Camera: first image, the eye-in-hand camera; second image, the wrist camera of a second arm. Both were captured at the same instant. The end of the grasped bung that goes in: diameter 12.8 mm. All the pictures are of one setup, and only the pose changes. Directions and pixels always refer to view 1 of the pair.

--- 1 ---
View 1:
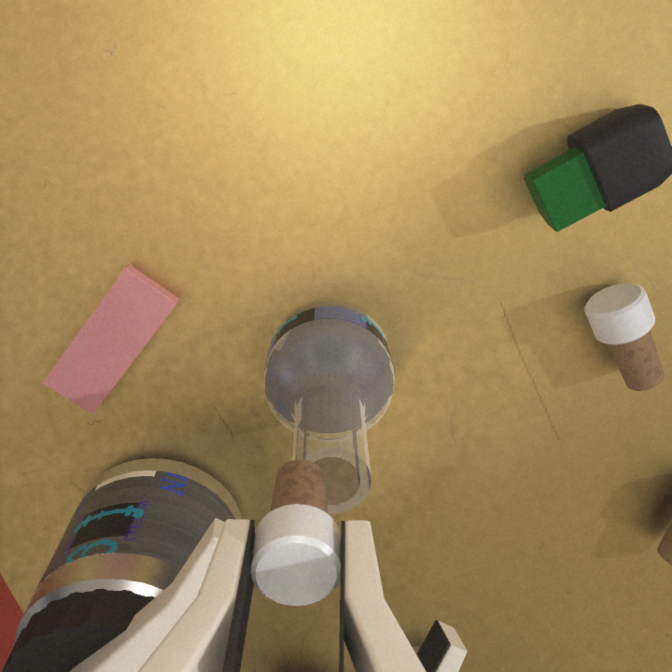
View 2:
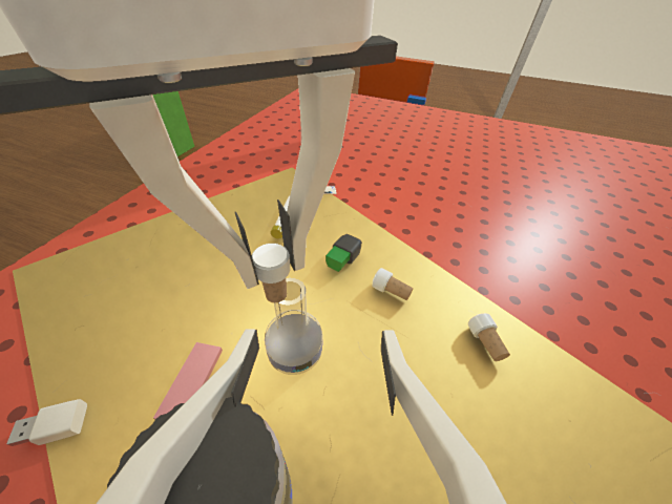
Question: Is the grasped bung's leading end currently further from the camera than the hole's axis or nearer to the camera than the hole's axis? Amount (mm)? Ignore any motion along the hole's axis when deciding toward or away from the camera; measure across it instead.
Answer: nearer, 0.5 mm
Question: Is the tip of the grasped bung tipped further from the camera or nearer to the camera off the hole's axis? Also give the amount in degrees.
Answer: 0°
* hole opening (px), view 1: (331, 481)

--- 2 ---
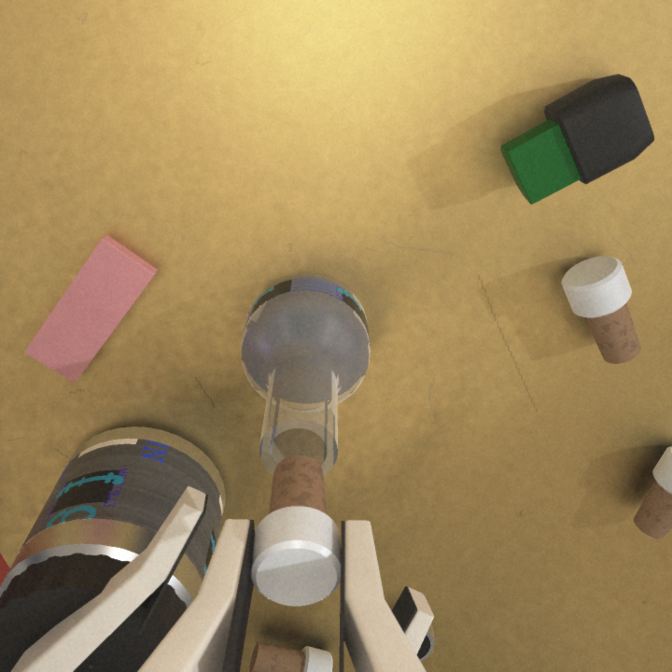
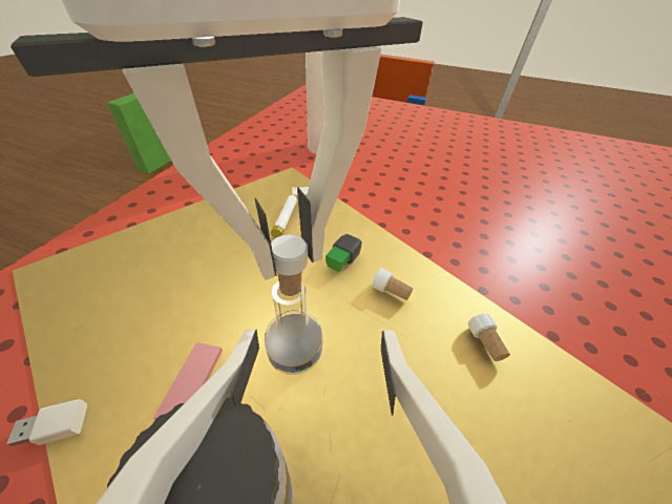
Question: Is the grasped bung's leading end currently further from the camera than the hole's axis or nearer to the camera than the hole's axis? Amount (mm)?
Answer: further, 2.5 mm
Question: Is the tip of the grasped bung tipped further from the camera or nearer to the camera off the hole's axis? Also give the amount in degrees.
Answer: nearer, 1°
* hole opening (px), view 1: (298, 451)
